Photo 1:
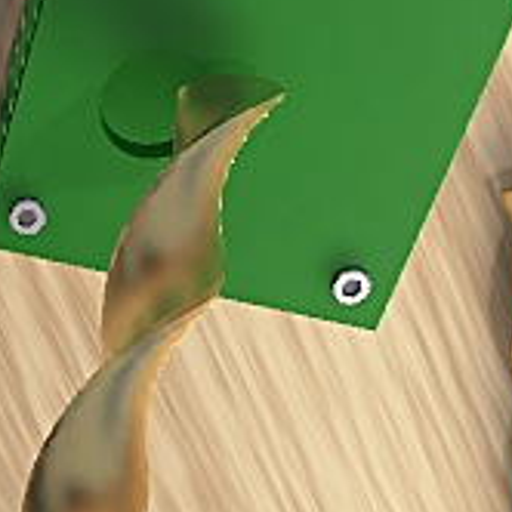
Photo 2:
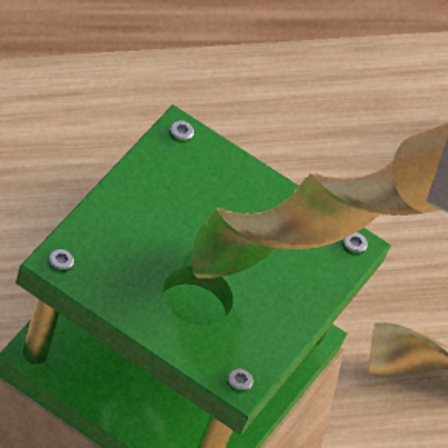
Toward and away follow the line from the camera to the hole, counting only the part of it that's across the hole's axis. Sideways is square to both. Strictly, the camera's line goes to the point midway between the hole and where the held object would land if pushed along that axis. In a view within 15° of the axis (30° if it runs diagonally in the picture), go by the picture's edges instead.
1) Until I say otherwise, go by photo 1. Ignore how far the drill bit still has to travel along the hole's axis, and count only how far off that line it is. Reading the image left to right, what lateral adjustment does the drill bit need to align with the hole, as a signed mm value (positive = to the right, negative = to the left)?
-8.4 mm

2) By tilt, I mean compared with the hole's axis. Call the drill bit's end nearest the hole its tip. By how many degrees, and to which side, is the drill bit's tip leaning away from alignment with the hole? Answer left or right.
21 degrees, right

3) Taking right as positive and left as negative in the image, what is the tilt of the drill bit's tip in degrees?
21°

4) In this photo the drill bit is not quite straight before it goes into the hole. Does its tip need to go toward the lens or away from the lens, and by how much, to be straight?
Away from the lens, 22°

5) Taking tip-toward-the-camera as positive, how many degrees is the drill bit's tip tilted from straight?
22 degrees
